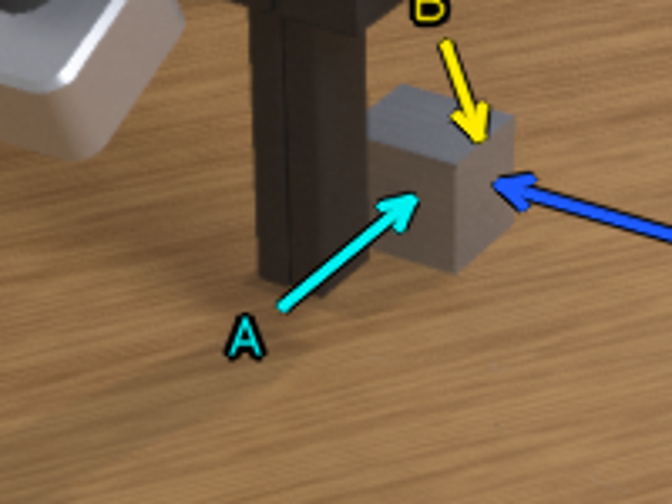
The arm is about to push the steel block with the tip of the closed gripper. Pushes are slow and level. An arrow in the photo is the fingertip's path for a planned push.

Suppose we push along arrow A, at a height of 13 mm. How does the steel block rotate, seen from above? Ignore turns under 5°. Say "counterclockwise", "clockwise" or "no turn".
no turn
